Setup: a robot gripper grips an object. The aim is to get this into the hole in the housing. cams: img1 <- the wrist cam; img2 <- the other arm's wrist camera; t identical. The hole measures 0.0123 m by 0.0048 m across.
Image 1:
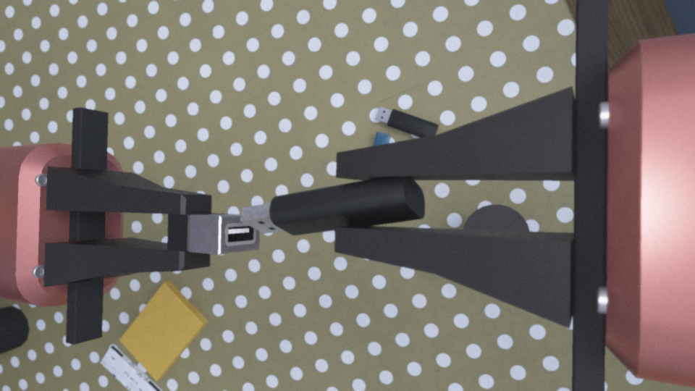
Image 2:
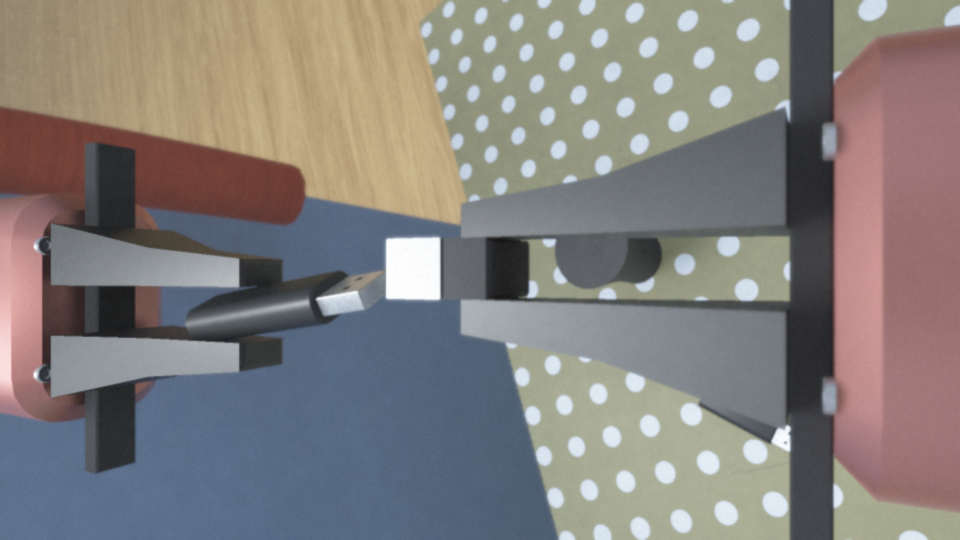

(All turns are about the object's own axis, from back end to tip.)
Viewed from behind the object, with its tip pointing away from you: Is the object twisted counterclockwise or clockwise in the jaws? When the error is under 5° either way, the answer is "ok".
clockwise
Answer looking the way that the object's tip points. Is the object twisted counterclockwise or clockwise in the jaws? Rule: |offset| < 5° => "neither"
clockwise
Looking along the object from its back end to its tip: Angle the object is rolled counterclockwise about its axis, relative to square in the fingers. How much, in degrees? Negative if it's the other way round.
-22
